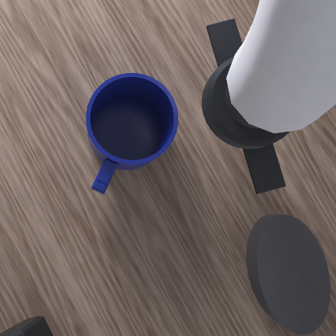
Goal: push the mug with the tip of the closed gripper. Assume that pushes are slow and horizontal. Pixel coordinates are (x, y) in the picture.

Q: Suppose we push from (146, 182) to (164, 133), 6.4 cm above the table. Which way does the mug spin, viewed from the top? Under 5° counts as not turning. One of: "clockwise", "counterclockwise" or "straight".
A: counterclockwise
